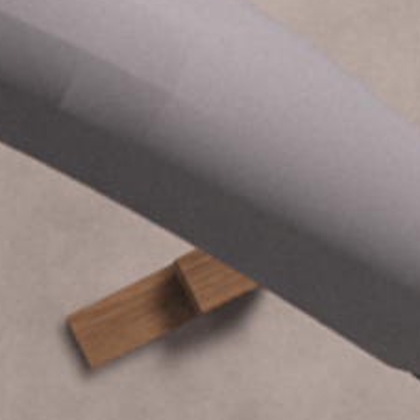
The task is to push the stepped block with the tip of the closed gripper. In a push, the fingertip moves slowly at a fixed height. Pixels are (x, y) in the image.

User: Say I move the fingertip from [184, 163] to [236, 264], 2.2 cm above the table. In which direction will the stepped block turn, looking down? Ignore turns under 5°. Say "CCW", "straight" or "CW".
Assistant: CW
